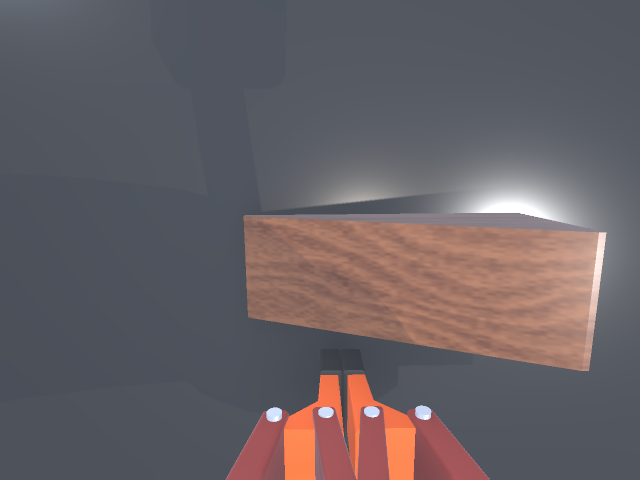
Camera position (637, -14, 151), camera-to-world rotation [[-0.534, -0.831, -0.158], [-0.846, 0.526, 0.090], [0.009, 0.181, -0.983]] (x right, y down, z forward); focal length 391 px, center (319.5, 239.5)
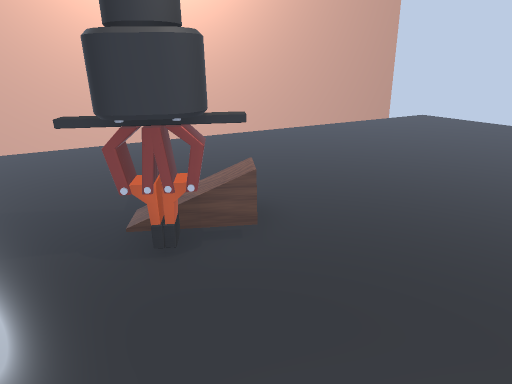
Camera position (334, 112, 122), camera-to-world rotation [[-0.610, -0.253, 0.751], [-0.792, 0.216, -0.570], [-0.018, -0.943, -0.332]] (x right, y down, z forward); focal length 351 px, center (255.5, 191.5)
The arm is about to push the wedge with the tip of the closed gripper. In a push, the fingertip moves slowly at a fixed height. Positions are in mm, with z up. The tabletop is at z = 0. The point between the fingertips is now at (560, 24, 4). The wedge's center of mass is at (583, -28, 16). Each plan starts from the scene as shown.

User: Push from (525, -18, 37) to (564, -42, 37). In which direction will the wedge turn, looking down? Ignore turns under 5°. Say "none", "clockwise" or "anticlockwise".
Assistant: anticlockwise

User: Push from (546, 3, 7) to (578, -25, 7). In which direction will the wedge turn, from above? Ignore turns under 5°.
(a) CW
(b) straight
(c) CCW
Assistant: b

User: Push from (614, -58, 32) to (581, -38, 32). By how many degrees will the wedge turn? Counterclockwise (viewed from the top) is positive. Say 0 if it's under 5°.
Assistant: -11

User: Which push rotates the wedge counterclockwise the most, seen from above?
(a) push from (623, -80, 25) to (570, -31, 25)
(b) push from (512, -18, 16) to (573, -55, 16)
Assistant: (b)

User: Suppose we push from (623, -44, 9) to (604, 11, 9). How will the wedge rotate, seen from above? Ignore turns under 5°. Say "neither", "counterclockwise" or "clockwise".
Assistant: counterclockwise

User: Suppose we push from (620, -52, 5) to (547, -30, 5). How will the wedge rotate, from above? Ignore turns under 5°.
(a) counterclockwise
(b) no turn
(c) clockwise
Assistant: c
